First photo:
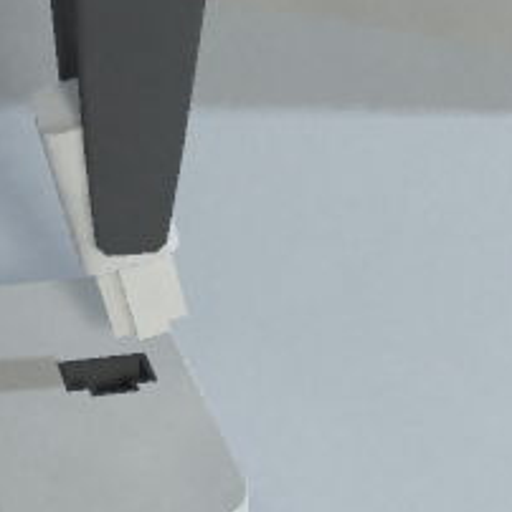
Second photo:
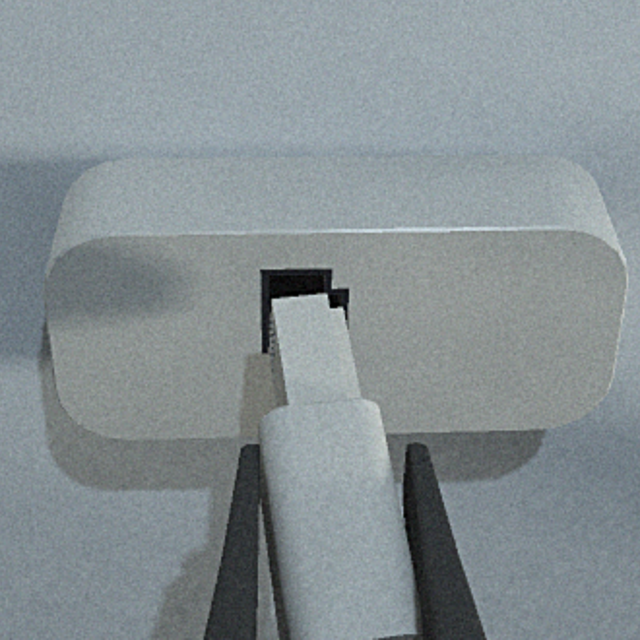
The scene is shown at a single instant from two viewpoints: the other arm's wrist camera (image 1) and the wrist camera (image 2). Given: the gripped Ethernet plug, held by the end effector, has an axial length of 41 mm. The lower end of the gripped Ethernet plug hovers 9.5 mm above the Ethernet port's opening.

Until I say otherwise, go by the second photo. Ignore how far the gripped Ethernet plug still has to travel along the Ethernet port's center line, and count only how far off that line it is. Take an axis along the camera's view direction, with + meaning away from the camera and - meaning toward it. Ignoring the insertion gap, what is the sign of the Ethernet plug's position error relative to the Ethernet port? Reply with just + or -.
-
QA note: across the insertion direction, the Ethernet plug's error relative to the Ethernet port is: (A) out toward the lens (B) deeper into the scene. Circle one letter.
A
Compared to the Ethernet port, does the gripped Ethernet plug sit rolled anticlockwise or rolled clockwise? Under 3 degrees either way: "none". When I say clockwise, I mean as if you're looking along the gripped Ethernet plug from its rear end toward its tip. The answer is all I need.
none
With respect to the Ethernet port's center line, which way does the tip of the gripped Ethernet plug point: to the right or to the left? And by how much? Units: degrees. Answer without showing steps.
8 degrees left
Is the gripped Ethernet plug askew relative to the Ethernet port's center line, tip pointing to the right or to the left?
left
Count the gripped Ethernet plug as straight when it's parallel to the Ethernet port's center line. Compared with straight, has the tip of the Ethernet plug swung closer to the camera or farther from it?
closer
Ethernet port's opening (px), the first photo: [106, 371]
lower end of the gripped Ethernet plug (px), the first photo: [147, 315]
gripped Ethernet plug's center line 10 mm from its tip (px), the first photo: [133, 266]
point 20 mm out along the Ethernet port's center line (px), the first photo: [107, 259]
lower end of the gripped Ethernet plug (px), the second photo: [296, 322]
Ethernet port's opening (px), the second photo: [296, 312]
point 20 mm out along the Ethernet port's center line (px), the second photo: [298, 424]
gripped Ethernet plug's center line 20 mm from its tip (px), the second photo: [323, 474]
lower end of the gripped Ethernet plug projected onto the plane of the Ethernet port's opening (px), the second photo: [296, 273]
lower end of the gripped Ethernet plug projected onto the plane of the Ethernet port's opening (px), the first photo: [146, 367]
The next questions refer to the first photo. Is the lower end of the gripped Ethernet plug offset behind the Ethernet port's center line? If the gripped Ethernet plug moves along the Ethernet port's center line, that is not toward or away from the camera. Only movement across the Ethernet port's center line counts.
yes
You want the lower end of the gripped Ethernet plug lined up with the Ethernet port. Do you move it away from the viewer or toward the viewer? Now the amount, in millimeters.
1.4 mm toward
